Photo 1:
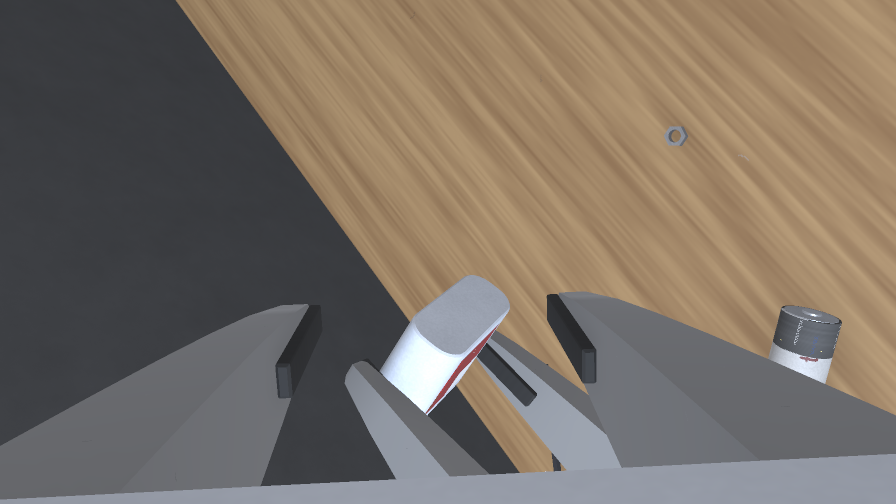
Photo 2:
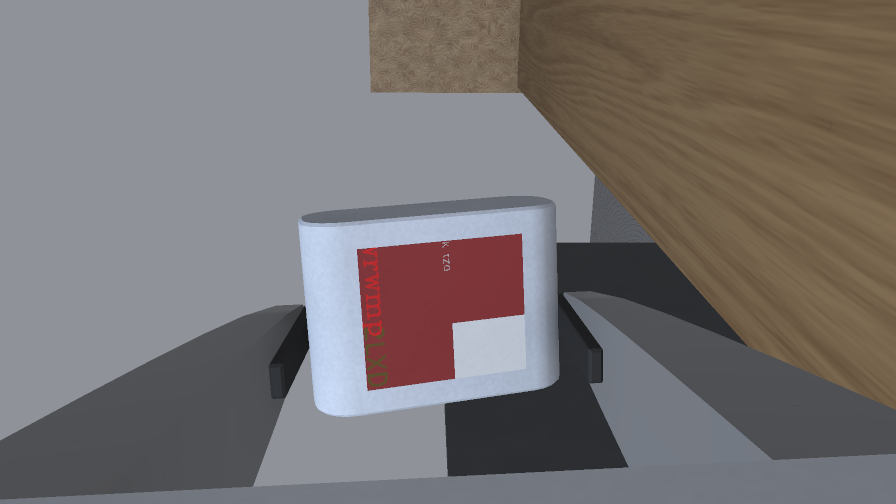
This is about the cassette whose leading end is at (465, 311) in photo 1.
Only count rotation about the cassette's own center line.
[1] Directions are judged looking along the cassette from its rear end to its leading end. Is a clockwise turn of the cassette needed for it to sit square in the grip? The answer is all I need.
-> No
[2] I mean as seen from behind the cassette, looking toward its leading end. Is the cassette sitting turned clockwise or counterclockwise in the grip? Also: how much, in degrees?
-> 12.5 degrees clockwise
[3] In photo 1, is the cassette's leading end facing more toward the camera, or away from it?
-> Toward
